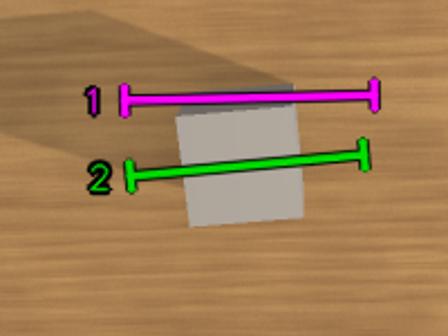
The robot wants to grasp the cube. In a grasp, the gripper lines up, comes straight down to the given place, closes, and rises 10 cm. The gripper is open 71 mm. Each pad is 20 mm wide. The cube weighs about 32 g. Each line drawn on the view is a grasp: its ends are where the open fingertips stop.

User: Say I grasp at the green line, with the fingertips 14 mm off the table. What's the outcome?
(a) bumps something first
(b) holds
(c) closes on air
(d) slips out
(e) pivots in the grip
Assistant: b
